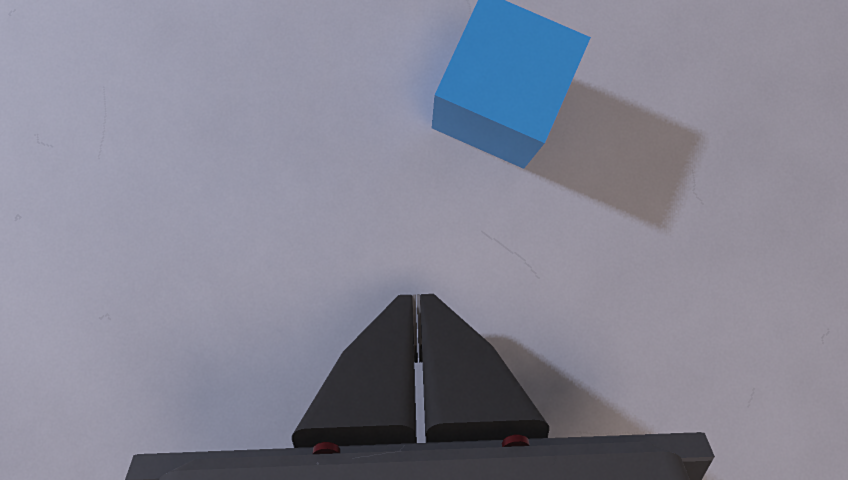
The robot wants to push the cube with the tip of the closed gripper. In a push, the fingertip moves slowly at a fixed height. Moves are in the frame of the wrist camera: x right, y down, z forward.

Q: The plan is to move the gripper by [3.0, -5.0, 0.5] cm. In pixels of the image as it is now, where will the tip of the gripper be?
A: [528, 115]

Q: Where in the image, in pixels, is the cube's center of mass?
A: [504, 86]

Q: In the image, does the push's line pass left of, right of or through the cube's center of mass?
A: Right of it

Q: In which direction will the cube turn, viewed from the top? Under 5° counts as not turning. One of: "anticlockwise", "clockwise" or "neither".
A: anticlockwise

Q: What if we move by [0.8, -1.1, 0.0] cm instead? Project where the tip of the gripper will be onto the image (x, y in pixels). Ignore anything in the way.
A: [449, 262]

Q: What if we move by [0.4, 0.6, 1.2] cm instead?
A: [431, 321]

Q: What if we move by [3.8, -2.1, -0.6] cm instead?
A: [567, 222]

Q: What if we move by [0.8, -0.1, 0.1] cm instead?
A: [446, 299]
